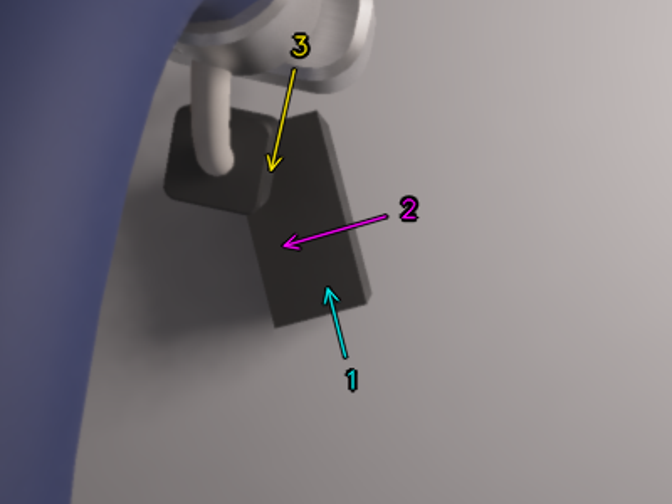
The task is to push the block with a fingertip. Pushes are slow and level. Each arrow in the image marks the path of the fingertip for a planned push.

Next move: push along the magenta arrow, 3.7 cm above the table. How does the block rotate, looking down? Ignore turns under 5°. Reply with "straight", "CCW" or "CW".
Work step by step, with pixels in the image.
The push goes from [385, 216] to [284, 245].
In the image, it goes mostly left.
The center of mass is at [303, 218].
The push's line passes below the center of mass.
Pushing left, below the center of mass, turns it clockwise.
Answer: CW
